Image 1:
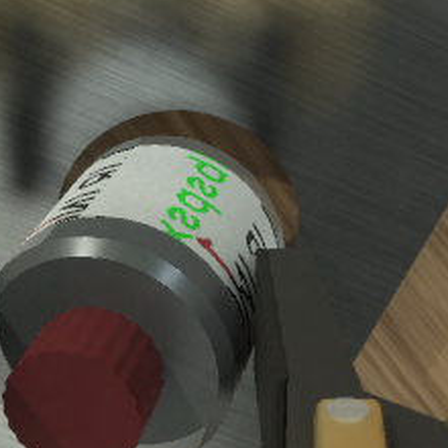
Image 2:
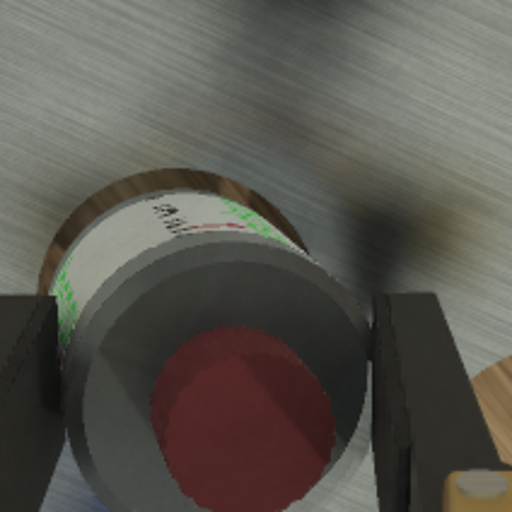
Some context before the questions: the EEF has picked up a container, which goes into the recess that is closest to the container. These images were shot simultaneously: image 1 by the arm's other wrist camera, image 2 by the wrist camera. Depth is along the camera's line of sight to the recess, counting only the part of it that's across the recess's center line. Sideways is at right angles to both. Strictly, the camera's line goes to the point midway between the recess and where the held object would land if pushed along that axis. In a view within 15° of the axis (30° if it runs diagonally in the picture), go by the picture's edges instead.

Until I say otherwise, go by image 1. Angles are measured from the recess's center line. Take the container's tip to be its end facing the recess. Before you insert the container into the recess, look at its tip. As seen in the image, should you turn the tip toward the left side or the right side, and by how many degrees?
The left side, 14 degrees
